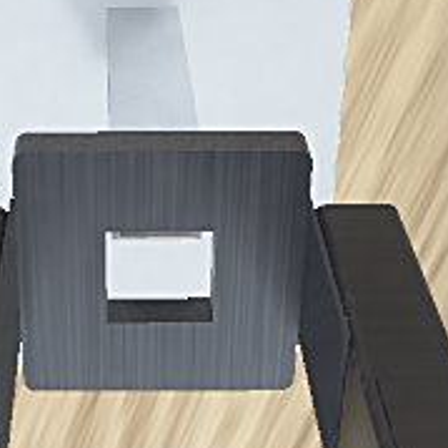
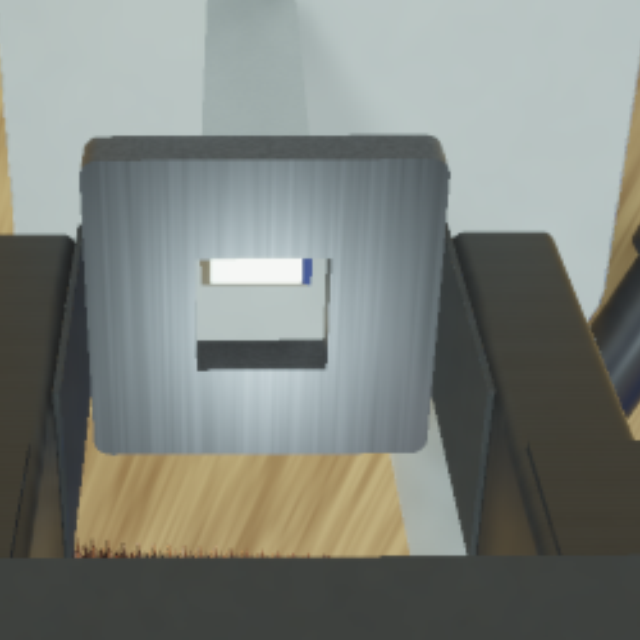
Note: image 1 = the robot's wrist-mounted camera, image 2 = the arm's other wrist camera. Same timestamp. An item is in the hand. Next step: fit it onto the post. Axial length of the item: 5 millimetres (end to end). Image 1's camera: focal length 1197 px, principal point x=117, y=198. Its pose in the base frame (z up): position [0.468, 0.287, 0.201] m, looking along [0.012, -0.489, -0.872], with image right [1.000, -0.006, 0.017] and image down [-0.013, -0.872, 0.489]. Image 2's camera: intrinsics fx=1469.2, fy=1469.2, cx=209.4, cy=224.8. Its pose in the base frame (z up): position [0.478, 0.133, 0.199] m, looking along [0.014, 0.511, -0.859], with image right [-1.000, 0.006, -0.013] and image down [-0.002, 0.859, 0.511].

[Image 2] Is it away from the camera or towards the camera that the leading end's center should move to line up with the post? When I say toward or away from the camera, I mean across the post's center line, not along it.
Away
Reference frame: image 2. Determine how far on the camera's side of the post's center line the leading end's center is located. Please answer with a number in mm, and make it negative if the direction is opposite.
1.2
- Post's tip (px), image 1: x=157, y=204
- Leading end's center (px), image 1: x=159, y=254
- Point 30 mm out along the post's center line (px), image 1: x=170, y=347
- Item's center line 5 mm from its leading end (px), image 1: x=160, y=277
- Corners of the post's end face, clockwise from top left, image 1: x=119, y=171, x=195, y=170, x=193, y=236, x=120, y=237
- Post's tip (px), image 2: x=256, y=244
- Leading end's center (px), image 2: x=260, y=286
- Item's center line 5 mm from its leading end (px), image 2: x=262, y=315
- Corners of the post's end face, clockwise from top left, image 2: x=210, y=204, x=303, y=204, x=301, y=282, x=211, y=282
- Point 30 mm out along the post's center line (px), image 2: x=261, y=427
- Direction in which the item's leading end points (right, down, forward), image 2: [0.00, -0.50, 0.87]
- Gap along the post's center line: 9.8 mm
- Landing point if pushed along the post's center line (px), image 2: x=259, y=234
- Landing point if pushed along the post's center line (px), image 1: x=155, y=213
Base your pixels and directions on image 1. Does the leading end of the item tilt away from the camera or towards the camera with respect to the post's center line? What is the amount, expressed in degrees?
1 degree towards
